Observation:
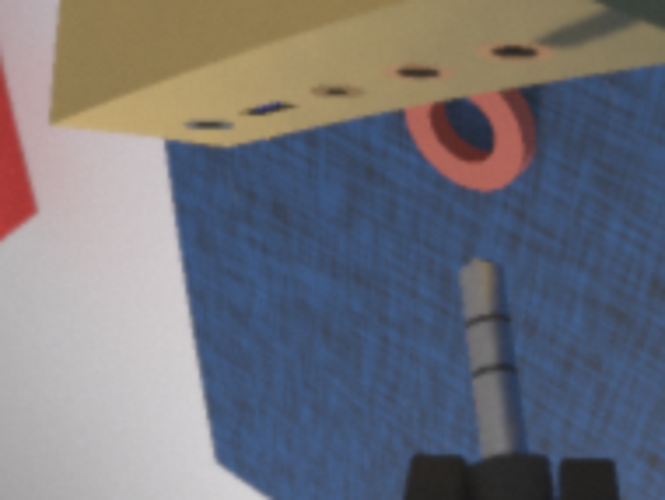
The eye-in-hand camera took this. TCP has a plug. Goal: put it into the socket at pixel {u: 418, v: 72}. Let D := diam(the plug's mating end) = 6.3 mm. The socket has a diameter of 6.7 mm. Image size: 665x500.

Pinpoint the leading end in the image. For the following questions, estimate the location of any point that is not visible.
(480, 264)
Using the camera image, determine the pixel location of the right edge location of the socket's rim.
(440, 73)
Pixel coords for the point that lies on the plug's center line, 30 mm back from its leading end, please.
(506, 464)
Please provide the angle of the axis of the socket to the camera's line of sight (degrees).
76°
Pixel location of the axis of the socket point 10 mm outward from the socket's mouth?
(415, 137)
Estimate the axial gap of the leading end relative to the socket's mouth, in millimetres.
29 mm
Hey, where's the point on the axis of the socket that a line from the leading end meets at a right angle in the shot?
(410, 264)
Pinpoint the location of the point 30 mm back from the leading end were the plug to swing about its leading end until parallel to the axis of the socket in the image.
(474, 470)
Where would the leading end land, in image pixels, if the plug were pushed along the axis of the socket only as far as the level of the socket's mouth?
(487, 69)
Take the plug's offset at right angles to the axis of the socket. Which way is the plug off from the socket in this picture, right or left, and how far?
Right, 10 mm
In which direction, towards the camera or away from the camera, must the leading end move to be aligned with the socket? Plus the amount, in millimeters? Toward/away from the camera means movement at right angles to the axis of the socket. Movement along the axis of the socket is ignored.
away, 3 mm
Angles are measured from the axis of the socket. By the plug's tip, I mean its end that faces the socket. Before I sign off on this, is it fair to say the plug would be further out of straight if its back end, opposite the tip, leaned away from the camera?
No
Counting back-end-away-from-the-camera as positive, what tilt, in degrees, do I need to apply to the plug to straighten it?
20 degrees
